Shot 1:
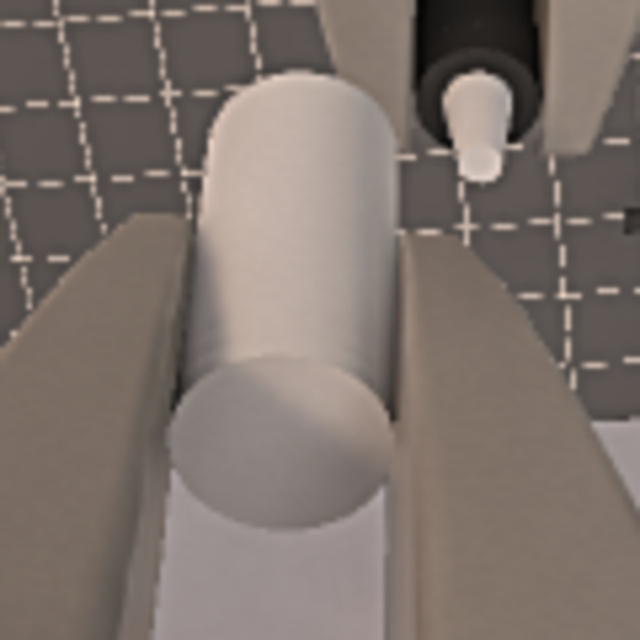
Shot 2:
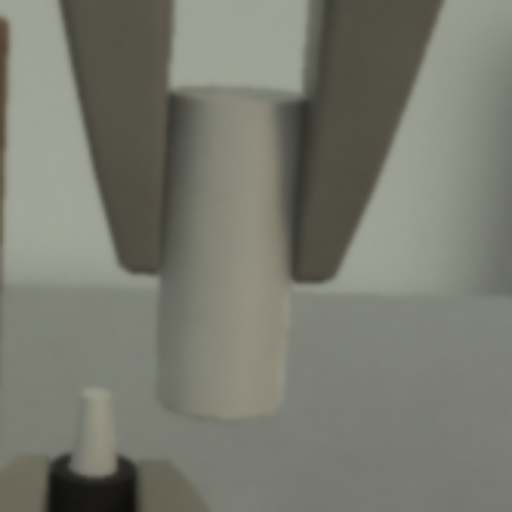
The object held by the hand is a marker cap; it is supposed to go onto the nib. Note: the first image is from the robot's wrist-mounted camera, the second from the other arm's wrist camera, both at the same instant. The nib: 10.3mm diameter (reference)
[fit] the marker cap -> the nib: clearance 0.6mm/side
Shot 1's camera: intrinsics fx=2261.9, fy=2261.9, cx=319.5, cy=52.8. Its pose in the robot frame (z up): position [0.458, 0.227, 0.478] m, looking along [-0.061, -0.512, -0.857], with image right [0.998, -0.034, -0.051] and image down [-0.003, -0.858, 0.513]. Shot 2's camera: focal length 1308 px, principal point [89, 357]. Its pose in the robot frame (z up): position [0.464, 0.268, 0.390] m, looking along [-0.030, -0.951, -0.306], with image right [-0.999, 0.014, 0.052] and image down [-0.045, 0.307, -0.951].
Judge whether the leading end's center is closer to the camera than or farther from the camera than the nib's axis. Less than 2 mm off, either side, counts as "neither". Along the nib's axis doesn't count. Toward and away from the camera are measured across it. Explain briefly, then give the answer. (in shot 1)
Shot 1: leading end at [303, 151], nib at [480, 164]
Shot 2: leading end at [216, 399], nib at [96, 393]
Let g be the gap along the axis, d the offset away from shot 1's camera, and s the offset to the right in shot 1
s ≈ -12.6 mm
In shot 1 it looks -1.5 mm out along the axis: 0.55 g + 0.83 d + 0.06 s = -1.5
In shot 2 it looks -0.1 mm out along the axis: 0.94 g + 0.34 d = -0.1
Solving: g = 0.3 mm, d = -1.1 mm
Answer: neither
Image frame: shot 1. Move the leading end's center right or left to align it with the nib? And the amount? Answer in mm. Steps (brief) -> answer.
Leading end at [303, 151], nib at [480, 164]
Gap along the axis ≈ 0.3 mm
Pushed straight on, it lands at [303, 148]
Its miss has a component of 177.8 px left
Scale that way ≈ 14.15 px/mm
Offset = 177.8 / 14.15 = 12.6 mm
Answer: 12.6 mm right
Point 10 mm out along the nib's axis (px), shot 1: [485, 247]
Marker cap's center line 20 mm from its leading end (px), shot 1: [290, 325]
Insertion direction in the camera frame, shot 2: [-0.03, 0.95, 0.31]
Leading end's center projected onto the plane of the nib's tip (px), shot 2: [216, 401]
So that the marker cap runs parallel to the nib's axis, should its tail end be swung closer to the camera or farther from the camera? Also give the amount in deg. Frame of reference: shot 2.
0°
